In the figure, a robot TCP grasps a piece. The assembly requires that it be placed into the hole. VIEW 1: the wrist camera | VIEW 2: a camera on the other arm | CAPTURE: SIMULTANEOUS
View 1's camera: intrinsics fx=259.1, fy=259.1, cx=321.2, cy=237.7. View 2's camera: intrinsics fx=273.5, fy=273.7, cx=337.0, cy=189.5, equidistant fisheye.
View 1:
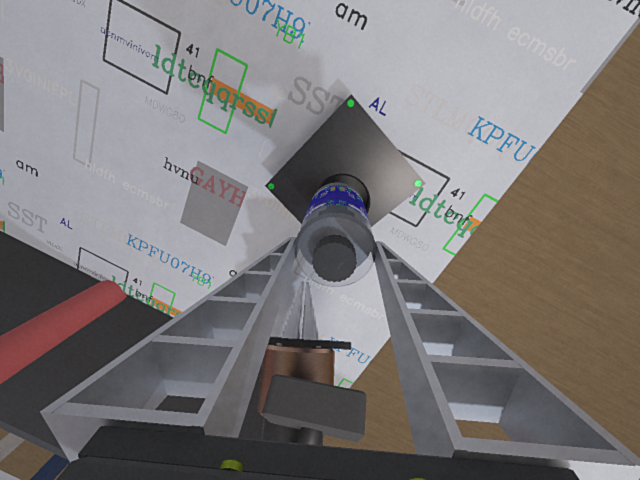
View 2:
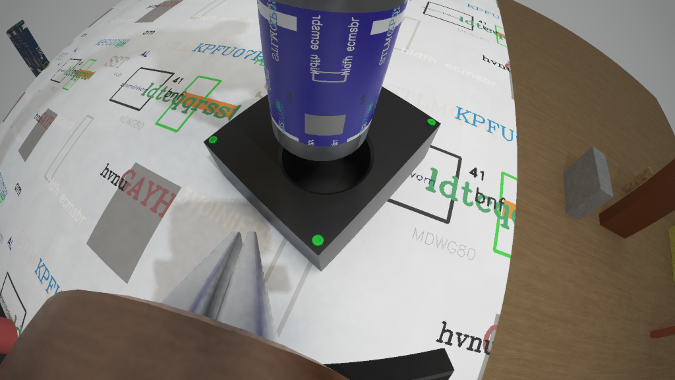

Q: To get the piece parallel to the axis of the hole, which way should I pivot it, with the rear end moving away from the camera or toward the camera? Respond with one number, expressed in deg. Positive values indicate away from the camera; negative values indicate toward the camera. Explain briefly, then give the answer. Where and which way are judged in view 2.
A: If it were straight, the piece would be seen about 42° from end-on
It's seen about 40° from end-on
Its rear end leans 42 - 40 = 2° toward the camera, so its leading end points away from the camera
Answer: 2
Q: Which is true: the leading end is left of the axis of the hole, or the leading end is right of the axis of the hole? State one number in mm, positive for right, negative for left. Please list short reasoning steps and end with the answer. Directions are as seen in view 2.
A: Leading end at (320, 122), hole at (326, 151)
Gap along the axis ≈ 26.4 mm
Pushed straight in, it lands at (321, 152)
Its miss has a component of 4.4 px left
Scale that way ≈ 1.68 px/mm
Offset = 4.4 / 1.68 = 2.6 mm
Answer: -2.6
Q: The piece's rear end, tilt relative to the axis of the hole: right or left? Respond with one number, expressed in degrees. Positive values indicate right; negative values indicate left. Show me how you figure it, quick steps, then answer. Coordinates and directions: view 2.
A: Leading end at (320, 122)
50 mm back along its center line: (327, 41)
If it were straight, that would be at (317, 38)
The difference has a component of 9.9 px right
At about 2.62 px/mm, that's 9.9 / 2.62 = 3.8 mm
Its rear end leans asin(3.8 / 50) = 4° that way, so its leading end points left
Answer: 4
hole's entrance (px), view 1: (341, 202)
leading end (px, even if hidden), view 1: (336, 208)
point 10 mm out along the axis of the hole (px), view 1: (341, 204)
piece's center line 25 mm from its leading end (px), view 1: (336, 217)
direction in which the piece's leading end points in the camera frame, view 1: [0.07, -0.38, 0.92]
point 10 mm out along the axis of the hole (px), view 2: (325, 141)
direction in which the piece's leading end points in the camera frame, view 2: [-0.10, 0.43, 0.90]
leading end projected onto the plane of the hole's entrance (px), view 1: (339, 202)
